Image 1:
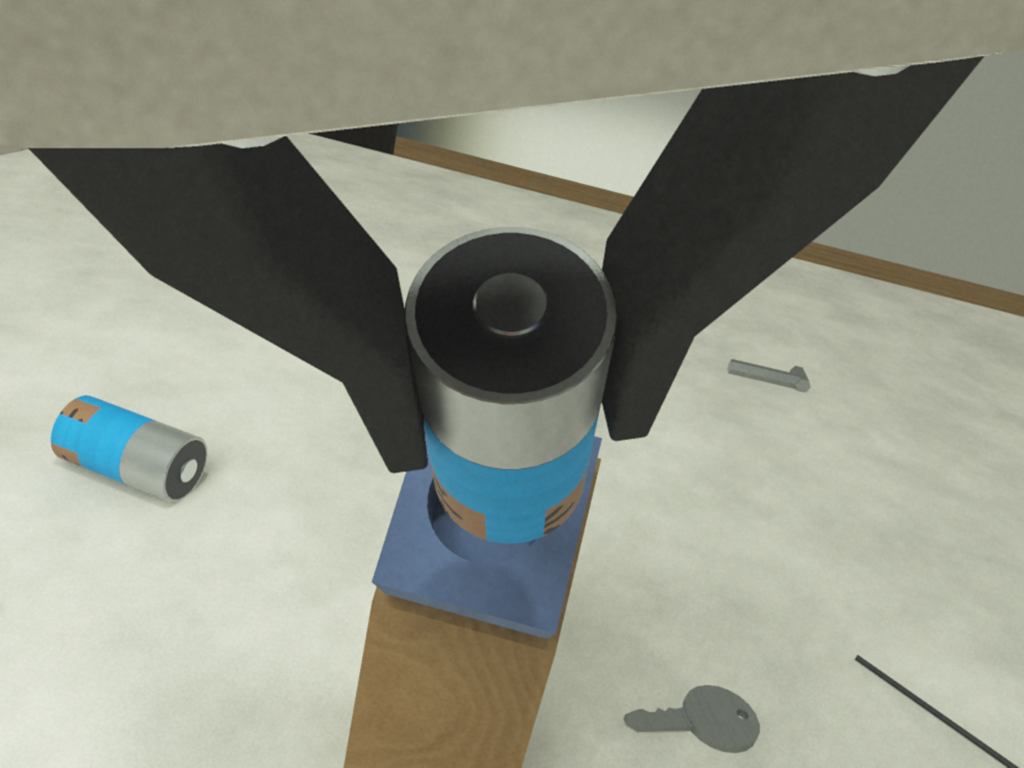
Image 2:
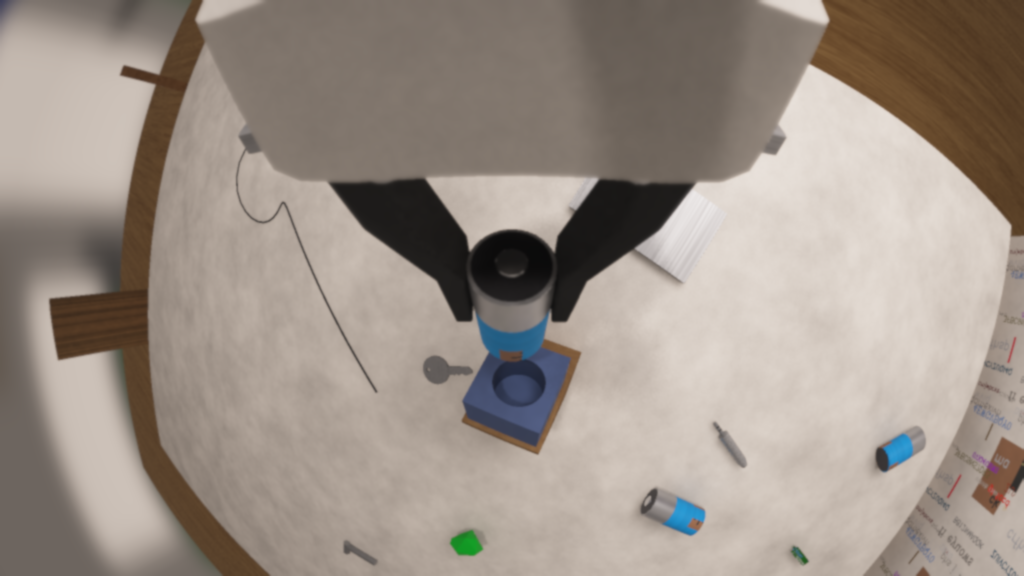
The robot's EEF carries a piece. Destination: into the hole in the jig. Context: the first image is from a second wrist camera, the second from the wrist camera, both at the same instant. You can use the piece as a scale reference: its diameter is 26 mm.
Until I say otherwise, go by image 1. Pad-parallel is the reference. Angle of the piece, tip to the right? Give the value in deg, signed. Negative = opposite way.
0

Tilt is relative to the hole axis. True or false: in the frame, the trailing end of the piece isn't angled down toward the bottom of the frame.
True

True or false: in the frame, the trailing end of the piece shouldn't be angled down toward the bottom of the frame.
False

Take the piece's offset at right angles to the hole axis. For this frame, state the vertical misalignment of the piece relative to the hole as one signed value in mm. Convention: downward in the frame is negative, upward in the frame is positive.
-3 mm

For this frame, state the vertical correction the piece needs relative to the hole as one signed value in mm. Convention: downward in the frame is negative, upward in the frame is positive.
+3 mm

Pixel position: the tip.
x=509, y=471

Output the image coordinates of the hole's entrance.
x=487, y=502

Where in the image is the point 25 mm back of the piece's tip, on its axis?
x=510, y=403

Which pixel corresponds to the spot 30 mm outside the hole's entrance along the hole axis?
x=487, y=470

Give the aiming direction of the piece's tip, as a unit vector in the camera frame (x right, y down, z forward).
[-0.01, 0.49, 0.87]

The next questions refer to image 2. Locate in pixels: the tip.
x=512, y=331

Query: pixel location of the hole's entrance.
x=519, y=381

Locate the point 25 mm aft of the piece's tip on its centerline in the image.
x=512, y=303

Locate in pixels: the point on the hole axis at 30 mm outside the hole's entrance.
x=520, y=353

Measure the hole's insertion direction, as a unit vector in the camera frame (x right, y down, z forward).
[0.00, 0.63, 0.78]

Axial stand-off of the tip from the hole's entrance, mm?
42 mm

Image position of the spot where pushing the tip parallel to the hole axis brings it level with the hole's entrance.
x=512, y=375

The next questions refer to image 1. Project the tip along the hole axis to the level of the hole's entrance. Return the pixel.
x=504, y=515
